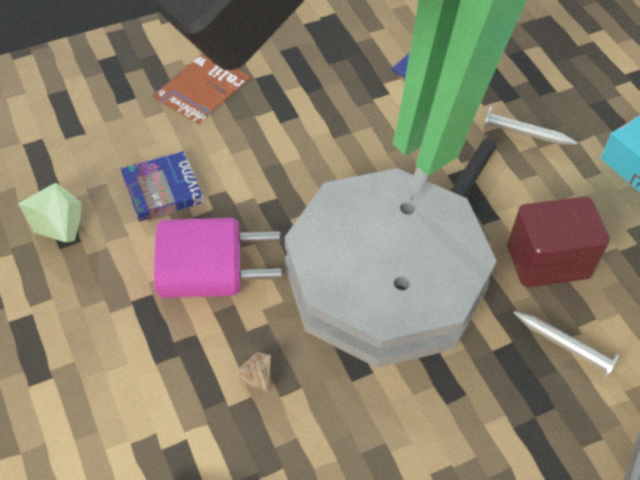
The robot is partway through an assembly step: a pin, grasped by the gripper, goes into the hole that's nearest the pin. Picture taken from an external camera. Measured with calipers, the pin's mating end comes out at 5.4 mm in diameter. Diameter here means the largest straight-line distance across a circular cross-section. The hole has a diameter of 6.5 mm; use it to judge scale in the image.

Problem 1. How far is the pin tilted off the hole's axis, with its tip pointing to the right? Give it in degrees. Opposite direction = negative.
-8

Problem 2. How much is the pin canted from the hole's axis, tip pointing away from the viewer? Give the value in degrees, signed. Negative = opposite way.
-6

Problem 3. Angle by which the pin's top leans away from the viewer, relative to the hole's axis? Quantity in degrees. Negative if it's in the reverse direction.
6

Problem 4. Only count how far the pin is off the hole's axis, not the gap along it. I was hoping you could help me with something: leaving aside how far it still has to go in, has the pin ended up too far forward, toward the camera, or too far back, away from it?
back

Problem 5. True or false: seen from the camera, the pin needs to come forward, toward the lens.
True
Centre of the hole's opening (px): [407, 208]
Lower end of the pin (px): [410, 200]
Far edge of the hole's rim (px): [408, 202]
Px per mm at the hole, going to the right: 2.4
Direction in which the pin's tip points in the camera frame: [-0.19, 0.63, 0.76]
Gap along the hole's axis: 2.9 mm
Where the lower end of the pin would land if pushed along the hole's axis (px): [410, 204]
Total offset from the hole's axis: 2.4 mm
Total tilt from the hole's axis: 10 deg
